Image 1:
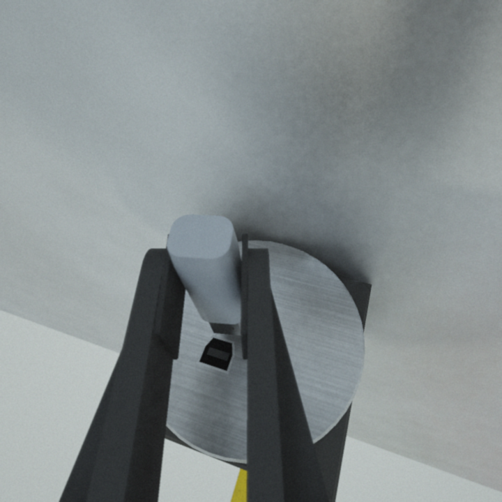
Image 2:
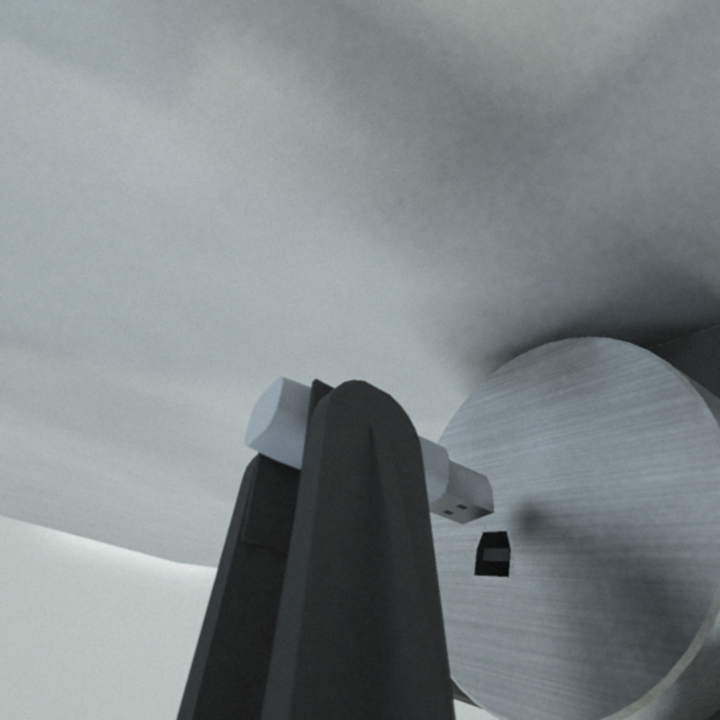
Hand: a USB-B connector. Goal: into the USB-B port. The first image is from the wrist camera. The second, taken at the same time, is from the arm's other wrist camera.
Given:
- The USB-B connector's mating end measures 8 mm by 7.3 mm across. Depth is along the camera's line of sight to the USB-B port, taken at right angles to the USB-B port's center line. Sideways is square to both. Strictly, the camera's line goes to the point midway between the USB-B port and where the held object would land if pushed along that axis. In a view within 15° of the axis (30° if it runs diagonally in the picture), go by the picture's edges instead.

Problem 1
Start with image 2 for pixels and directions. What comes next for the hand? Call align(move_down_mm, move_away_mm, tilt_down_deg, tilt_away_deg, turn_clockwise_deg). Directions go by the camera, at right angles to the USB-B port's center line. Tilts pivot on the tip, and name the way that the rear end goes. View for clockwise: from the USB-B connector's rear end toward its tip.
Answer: align(8.0, -0.8, 0, 0, 12)
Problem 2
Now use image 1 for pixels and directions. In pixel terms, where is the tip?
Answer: (229, 322)
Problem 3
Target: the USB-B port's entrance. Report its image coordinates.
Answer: (217, 353)
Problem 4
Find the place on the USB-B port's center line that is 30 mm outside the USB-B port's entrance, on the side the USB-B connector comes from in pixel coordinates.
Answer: (197, 314)
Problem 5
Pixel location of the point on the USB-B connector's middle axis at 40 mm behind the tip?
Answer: (204, 247)
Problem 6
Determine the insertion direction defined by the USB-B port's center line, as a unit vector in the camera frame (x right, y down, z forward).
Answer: [0.07, 0.53, 0.84]
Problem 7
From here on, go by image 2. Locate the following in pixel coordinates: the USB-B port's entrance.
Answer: (492, 553)
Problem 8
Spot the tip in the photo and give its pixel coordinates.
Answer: (477, 499)
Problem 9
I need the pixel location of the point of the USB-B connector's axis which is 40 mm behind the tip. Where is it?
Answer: (285, 420)
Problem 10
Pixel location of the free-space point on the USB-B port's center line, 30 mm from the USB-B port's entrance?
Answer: (357, 504)
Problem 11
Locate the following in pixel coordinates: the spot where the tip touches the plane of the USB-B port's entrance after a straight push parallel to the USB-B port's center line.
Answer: (502, 510)
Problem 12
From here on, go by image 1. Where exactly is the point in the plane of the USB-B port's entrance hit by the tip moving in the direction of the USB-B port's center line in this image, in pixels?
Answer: (232, 329)
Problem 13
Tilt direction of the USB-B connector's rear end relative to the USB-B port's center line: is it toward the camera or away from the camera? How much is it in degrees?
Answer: 0°
